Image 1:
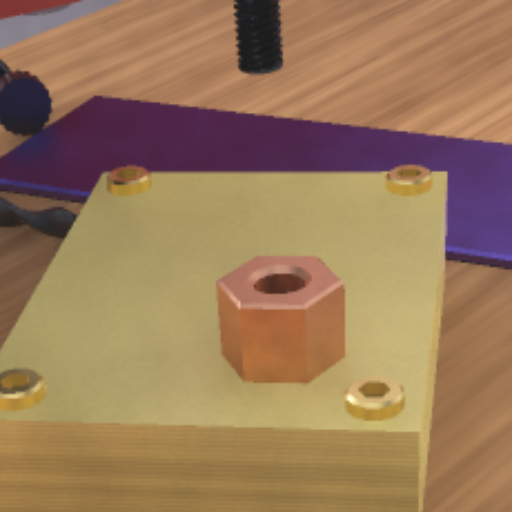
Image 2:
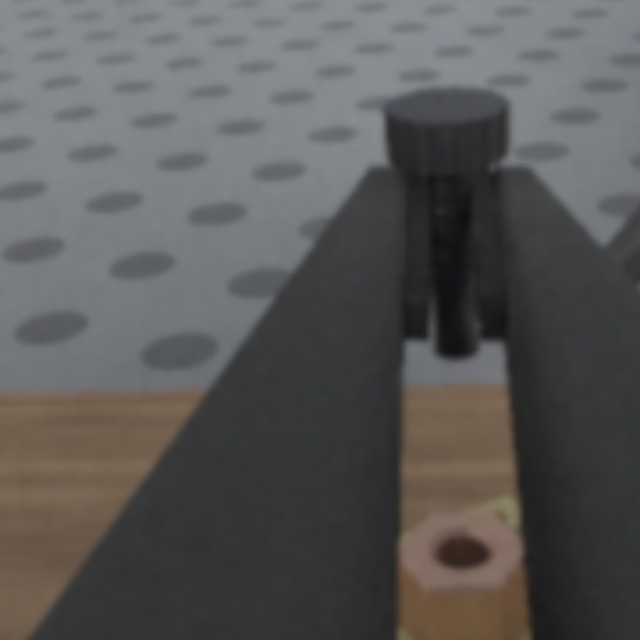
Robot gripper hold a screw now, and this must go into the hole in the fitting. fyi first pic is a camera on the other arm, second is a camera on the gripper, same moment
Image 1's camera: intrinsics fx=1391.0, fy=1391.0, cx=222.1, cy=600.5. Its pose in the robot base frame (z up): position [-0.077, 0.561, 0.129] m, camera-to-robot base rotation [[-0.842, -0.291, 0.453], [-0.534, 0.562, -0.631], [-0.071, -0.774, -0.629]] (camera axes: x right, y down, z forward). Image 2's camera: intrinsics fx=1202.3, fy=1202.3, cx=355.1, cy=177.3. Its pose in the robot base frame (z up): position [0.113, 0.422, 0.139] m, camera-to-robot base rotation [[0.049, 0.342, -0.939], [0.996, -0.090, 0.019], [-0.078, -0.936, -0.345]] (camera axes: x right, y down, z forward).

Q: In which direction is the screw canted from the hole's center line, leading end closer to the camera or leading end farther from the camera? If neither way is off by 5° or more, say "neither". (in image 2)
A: neither
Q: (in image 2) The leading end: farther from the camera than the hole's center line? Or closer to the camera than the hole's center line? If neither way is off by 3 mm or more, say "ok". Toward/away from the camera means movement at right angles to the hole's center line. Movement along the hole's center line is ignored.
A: ok
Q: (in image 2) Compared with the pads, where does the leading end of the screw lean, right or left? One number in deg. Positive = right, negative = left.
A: 3
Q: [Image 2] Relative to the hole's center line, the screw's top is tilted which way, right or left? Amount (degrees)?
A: right, 1°
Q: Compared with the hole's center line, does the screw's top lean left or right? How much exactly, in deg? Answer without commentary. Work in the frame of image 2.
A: right, 1°
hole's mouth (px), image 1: (279, 279)
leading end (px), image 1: (260, 67)
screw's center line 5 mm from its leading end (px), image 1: (257, 19)
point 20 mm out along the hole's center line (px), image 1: (271, 111)
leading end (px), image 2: (456, 350)
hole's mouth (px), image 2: (462, 547)
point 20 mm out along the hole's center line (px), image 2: (453, 388)
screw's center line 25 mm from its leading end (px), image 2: (446, 118)
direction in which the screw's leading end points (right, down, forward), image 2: [0.07, 0.94, 0.35]
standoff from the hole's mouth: 25 mm
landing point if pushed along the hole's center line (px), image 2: (467, 551)
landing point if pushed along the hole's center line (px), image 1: (271, 279)
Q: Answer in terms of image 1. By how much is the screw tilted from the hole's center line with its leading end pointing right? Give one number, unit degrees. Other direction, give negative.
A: 0
